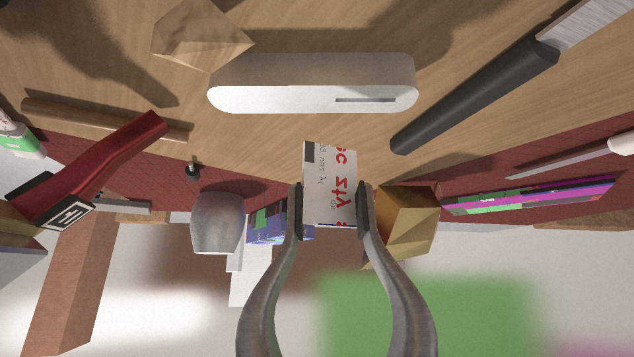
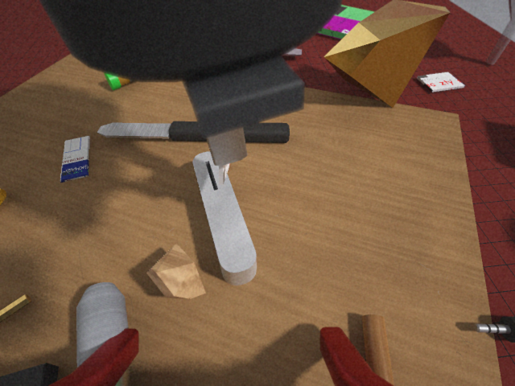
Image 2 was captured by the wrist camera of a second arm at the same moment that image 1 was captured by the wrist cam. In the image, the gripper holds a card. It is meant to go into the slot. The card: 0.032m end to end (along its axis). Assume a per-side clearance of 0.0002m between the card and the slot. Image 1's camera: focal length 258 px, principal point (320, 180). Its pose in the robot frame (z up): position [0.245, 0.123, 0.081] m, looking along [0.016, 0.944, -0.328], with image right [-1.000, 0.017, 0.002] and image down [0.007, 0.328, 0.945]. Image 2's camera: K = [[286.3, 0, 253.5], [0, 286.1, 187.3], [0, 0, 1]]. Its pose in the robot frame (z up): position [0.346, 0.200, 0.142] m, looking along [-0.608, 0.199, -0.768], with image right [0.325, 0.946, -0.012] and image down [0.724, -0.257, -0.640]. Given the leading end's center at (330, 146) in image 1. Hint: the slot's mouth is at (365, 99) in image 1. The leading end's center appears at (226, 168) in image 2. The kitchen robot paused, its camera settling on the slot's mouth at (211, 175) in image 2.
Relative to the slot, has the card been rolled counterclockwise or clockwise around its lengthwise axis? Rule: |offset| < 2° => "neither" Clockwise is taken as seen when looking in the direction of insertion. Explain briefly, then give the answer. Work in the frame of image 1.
Across its leading end, its midline runs from (304, 140) to (355, 151)
Matched to the slot, that would run from (301, 146) to (360, 147)
So it's rolled about 28° clockwise
Answer: Clockwise
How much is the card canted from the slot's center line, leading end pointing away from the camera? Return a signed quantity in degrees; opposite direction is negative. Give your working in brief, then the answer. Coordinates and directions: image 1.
Leading end at (330, 146)
30 mm back along its center line: (330, 220)
If it were straight, that would be at (332, 219)
The difference has a component of 1.4 px farther from the camera
At about 0.53 px/mm, that's 1.4 / 0.53 = 2.6 mm
Its back end leans asin(2.6 / 30) = 5° that way, so its leading end points closer to the camera
Answer: -5
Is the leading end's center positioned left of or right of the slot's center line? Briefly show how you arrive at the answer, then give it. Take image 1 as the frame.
Leading end at (330, 146), slot at (365, 99)
Gap along the axis ≈ 17.3 mm
Pushed straight in, it lands at (330, 110)
Its miss has a component of 35.7 px left
Scale that way ≈ 2.4 px/mm
Offset = 35.7 / 2.4 = 14.9 mm
Answer: Left
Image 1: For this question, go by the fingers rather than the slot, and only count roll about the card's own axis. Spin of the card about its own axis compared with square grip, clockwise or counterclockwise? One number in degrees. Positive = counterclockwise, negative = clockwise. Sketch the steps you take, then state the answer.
Across its leading end, its midline runs from (304, 140) to (355, 151)
Square in the fingers, that would run from (301, 146) to (360, 147)
So it's rolled about 28° clockwise
Answer: -28
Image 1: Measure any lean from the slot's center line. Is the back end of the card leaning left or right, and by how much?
Left, 2°
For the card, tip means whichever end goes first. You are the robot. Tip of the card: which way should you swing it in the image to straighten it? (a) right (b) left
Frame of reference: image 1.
b
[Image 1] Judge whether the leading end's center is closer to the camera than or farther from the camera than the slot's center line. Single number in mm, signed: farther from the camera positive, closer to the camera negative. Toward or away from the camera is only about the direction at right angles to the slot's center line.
5.4
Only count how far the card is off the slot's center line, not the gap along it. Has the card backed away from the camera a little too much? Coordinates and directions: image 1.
Yes
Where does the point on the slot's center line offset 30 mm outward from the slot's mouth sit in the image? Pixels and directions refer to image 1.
(370, 168)
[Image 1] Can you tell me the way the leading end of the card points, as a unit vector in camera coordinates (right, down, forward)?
[0.02, -0.97, 0.24]
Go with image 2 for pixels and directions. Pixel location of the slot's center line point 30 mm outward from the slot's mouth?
(204, 135)
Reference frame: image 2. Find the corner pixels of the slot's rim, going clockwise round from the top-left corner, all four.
(205, 161), (208, 160), (218, 189), (214, 190)
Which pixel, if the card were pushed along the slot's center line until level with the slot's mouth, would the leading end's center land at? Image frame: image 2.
(229, 189)
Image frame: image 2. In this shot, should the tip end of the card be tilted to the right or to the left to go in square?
It should be tilted to the right.
